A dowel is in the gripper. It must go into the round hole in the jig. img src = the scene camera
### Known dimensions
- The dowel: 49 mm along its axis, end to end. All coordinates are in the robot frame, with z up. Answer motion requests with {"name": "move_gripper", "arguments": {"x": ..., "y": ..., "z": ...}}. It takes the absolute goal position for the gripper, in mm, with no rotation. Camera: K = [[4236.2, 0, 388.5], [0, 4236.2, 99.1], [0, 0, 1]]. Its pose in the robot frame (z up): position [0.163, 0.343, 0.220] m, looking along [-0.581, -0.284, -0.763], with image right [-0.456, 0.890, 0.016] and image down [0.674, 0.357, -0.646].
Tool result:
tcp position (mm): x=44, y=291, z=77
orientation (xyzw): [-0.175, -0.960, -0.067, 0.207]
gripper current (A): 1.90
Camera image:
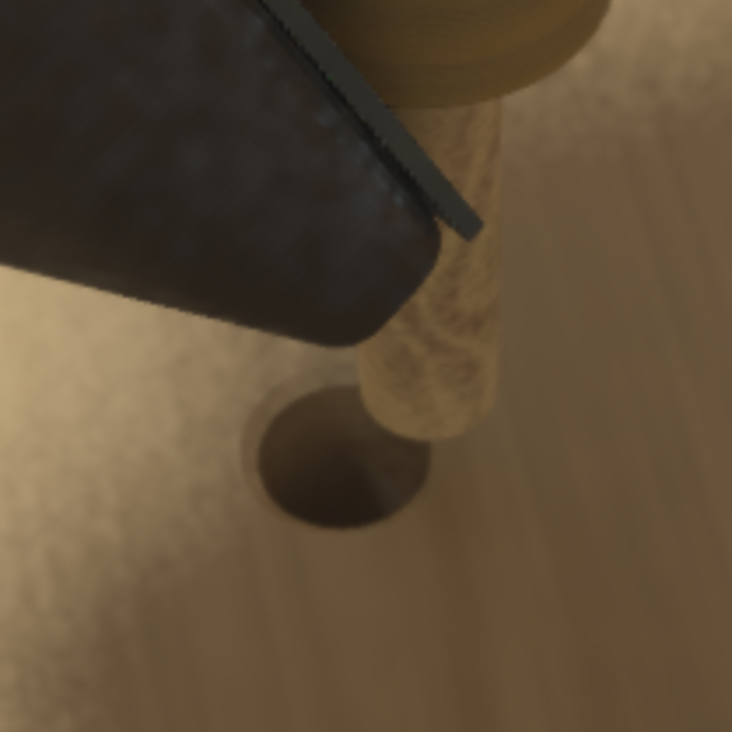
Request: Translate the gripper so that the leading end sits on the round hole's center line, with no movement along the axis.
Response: {"name": "move_gripper", "arguments": {"x": 47, "y": 287, "z": 77}}
